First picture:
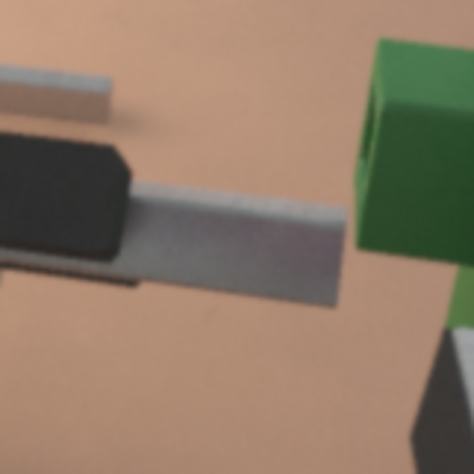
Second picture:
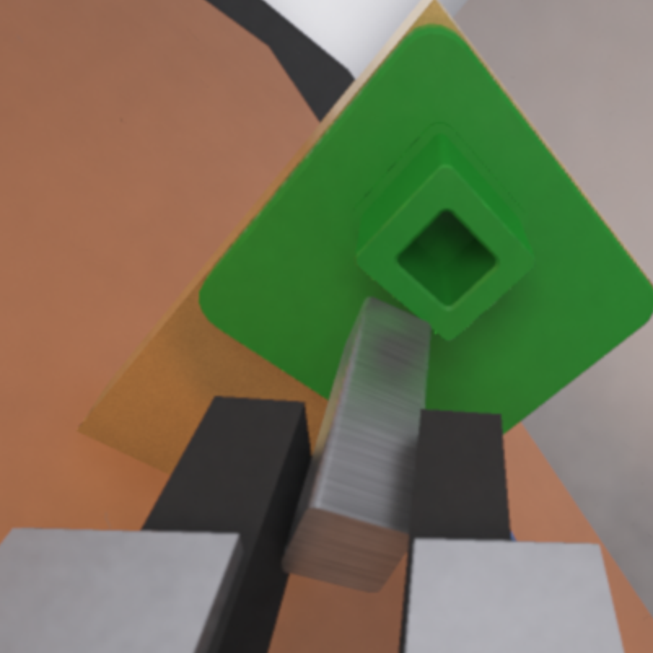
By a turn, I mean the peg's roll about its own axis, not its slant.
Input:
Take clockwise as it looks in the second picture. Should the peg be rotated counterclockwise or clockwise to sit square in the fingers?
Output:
Counterclockwise
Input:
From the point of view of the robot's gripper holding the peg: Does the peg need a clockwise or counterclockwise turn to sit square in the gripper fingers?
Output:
Counterclockwise
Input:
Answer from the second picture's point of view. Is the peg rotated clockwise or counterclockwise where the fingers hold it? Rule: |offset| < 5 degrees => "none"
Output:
Clockwise
